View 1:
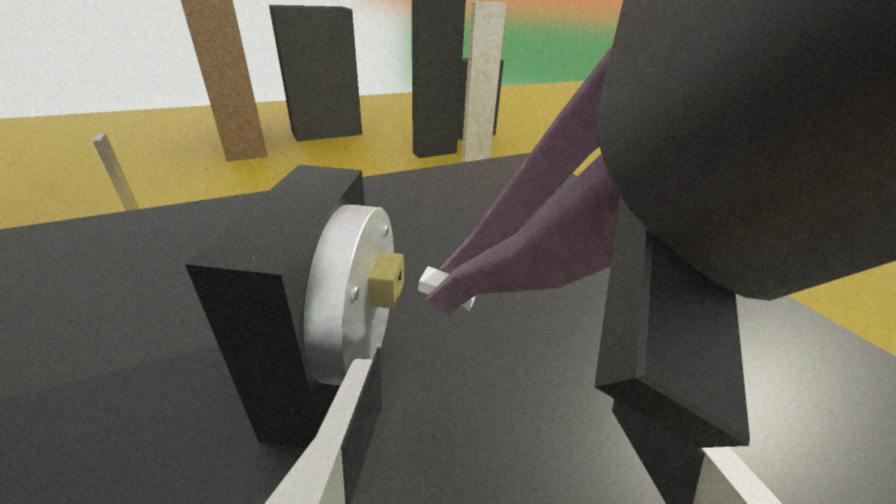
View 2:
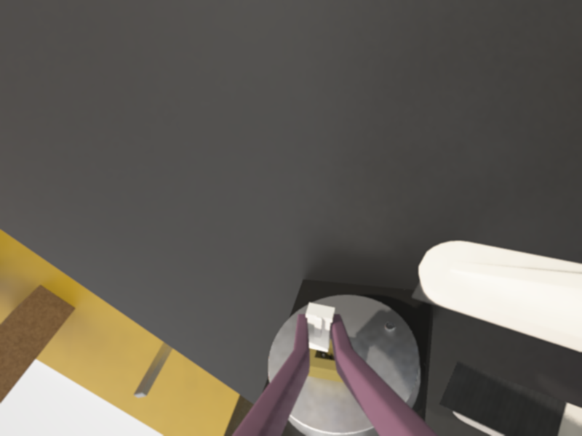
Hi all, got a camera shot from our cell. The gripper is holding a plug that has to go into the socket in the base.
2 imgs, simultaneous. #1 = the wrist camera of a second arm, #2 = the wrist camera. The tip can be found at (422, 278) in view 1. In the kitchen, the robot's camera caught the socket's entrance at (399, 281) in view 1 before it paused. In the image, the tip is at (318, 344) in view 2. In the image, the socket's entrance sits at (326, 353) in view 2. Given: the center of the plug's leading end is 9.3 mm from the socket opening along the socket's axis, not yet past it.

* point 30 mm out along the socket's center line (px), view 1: (474, 289)
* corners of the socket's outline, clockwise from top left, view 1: (401, 268), (401, 279), (396, 294), (396, 282)
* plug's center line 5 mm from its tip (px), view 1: (434, 282)
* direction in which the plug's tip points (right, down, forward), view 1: [-0.94, -0.31, 0.16]
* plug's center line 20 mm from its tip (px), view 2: (320, 313)
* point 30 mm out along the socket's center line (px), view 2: (313, 312)
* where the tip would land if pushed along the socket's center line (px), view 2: (322, 356)
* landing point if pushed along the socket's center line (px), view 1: (399, 275)
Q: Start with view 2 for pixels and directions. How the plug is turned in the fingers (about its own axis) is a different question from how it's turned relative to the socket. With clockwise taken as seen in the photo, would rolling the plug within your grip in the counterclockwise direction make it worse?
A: No
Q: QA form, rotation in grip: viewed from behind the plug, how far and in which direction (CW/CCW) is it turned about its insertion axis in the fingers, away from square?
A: 14.8° CW
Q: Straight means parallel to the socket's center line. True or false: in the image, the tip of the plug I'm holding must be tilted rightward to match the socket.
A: True
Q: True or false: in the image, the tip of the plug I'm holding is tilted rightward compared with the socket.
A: False
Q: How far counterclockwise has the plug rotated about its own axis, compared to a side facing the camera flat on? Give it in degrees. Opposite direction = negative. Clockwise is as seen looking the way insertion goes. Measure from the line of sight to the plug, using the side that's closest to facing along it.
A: -9.1
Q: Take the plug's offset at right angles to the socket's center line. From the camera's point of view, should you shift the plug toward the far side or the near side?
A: The far side
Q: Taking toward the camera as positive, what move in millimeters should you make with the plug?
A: -1 mm
